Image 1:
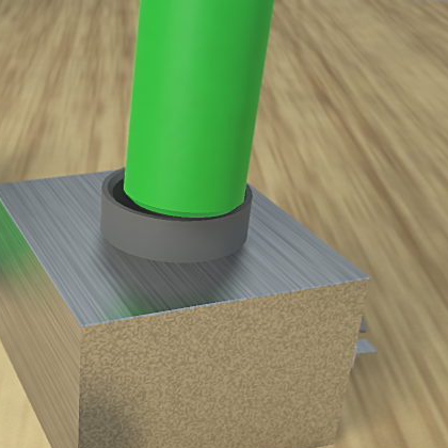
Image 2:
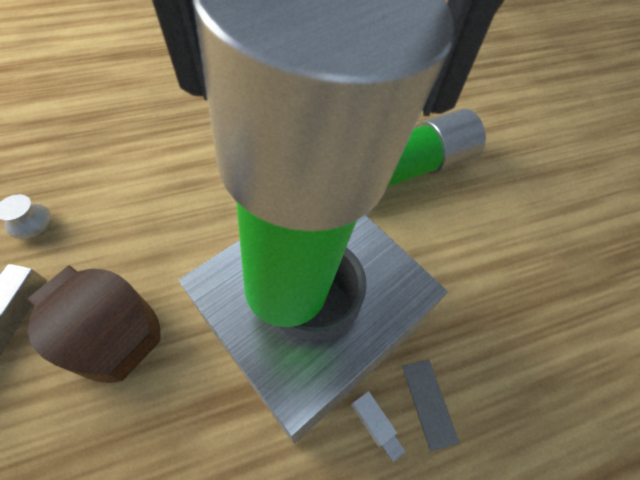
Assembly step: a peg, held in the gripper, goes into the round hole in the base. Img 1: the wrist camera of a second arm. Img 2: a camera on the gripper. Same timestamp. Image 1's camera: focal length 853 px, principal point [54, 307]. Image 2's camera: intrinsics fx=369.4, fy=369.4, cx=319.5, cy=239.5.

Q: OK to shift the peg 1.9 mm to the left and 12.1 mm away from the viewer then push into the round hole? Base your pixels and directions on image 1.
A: No. Swing the peg's rear end 5° toward the viewer, pivoting on its tip. Then make that move, and push it straight in.
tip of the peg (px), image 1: [182, 199]
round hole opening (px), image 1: [176, 188]
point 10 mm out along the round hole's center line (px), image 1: [179, 154]
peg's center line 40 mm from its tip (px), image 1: [201, 42]
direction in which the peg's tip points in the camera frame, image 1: [-0.05, 0.89, 0.45]
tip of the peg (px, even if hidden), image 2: [285, 288]
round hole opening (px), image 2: [315, 280]
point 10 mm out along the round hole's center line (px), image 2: [315, 269]
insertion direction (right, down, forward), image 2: [-0.05, 0.52, 0.85]
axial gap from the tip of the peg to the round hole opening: 2.4 mm
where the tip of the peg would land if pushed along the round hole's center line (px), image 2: [286, 291]
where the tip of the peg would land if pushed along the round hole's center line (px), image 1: [181, 207]
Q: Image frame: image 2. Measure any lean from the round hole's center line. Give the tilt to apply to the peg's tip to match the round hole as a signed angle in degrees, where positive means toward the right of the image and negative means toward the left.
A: +5°
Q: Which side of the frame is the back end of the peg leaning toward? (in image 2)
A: Right
